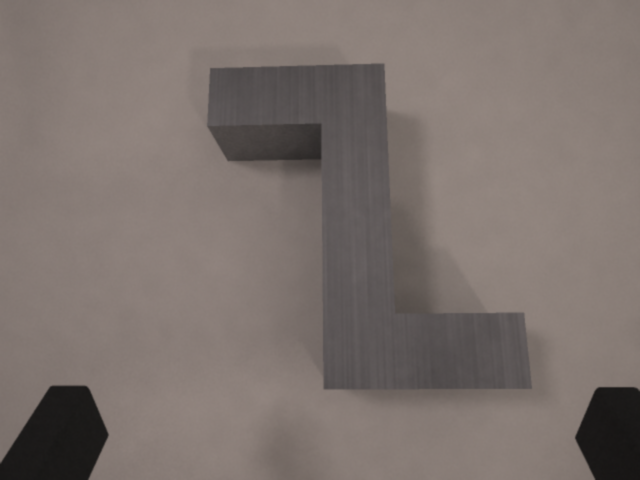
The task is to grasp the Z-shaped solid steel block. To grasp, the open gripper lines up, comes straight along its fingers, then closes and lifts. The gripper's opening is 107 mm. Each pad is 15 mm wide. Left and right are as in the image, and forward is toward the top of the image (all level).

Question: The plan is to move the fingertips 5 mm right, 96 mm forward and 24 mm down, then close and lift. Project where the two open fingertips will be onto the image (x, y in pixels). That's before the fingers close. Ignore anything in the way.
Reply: (184, 84) and (522, 78)

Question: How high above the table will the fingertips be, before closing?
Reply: 40 mm

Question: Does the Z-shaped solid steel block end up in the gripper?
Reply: No
